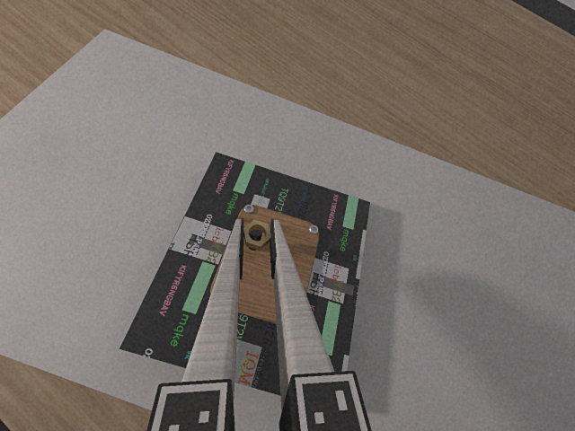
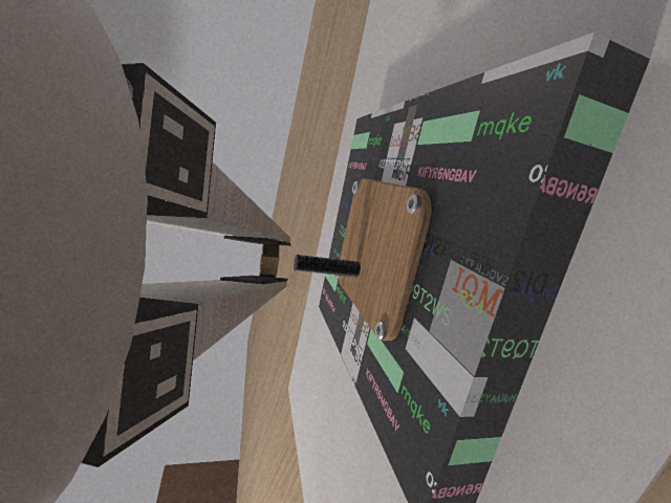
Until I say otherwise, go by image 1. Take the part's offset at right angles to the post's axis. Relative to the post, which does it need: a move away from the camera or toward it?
away
